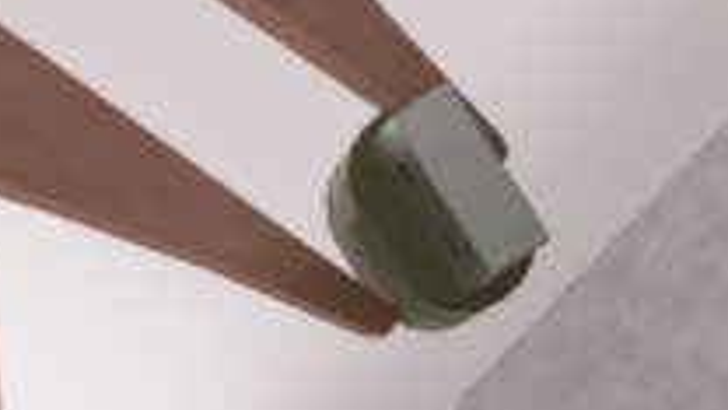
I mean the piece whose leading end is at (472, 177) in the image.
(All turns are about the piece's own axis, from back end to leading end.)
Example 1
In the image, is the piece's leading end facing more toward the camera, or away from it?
Toward
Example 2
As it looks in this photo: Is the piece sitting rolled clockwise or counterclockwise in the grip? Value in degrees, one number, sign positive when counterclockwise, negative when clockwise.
-23
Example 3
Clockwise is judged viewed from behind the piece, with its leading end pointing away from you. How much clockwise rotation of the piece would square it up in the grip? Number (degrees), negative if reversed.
23
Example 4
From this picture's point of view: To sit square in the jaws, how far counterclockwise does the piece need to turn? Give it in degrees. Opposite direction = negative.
23
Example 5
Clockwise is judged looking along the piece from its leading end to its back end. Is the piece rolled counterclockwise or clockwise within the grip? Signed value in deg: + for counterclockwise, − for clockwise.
-23
